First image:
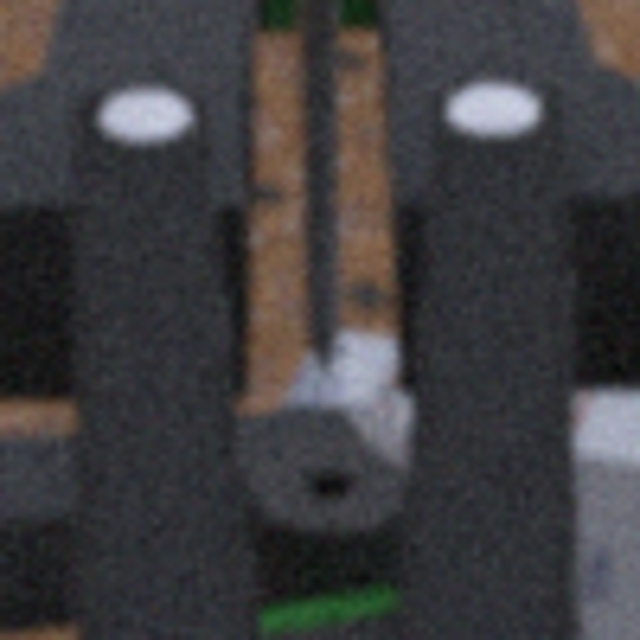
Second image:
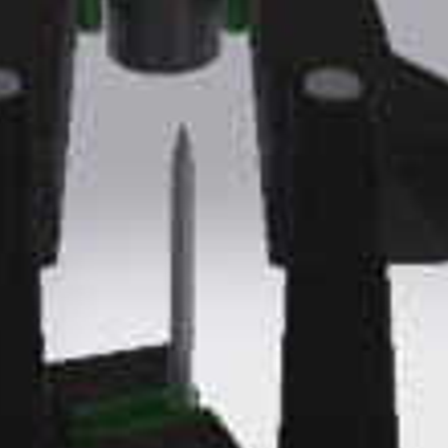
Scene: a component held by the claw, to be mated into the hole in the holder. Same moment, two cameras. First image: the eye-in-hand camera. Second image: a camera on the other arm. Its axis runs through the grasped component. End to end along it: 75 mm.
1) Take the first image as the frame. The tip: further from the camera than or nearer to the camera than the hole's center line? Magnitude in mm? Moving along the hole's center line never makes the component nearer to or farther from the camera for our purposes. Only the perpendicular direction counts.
1.8 mm further
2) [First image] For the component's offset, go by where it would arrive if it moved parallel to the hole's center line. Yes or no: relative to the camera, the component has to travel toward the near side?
Yes
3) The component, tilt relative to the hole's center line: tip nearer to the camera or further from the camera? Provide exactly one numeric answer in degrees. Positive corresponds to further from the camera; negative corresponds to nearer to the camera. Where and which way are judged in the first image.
1
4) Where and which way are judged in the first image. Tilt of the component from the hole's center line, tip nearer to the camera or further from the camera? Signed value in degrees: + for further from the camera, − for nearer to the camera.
1
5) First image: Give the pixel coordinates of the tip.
[323, 374]
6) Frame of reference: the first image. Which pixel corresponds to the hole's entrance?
[328, 482]
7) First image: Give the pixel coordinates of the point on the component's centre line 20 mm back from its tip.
[319, 153]
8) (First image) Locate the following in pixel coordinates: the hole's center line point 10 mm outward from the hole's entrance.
[330, 378]
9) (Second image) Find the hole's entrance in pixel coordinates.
[164, 51]
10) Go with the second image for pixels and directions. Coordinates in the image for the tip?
[182, 125]
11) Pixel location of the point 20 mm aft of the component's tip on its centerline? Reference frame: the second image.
[182, 280]
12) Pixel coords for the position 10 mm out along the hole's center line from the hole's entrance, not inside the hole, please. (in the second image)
[165, 132]
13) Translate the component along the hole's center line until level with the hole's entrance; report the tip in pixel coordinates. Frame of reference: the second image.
[181, 50]
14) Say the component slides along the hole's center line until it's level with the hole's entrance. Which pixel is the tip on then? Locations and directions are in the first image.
[321, 468]
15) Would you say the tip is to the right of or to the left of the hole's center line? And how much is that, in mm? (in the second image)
1.8 mm right
